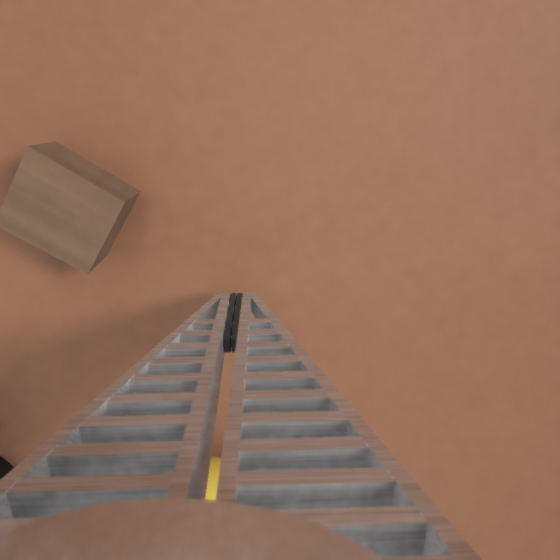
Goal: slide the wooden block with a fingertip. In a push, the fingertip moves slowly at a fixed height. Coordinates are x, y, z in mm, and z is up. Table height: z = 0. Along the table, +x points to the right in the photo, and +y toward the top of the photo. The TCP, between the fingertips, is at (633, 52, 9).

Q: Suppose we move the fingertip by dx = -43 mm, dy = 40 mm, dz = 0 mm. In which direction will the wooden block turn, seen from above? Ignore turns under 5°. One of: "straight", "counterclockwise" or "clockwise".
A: counterclockwise

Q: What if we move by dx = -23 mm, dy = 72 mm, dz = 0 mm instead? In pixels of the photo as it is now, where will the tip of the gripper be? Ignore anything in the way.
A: (149, 78)
